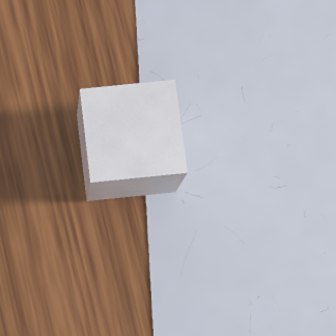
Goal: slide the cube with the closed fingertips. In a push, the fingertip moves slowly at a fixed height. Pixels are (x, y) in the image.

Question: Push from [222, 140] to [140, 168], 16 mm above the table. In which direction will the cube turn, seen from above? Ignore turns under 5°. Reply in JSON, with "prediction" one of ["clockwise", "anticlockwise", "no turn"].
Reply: {"prediction": "clockwise"}
